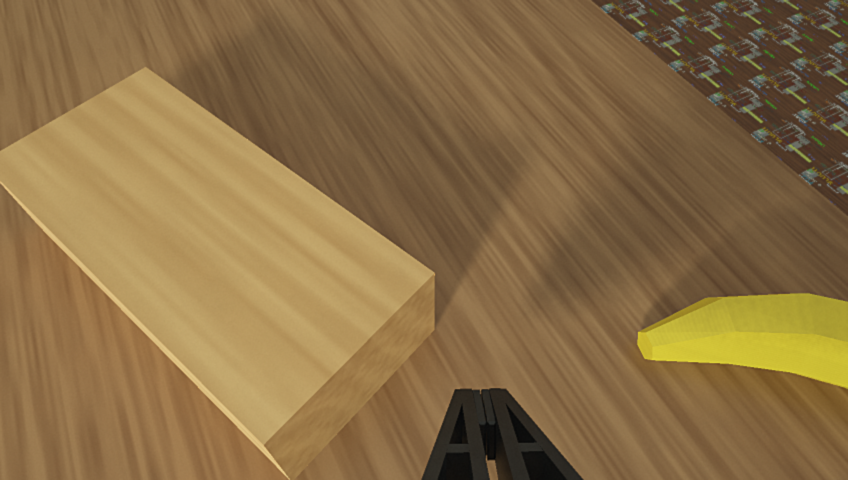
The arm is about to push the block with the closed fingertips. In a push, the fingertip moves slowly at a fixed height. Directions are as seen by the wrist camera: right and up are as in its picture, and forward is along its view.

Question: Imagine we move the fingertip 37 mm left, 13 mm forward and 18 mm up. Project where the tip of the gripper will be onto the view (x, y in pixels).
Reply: [330, 323]

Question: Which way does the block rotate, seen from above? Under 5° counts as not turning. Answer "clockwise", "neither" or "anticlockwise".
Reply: neither

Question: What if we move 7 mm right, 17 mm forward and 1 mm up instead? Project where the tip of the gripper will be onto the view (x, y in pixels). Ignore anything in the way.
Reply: [501, 383]
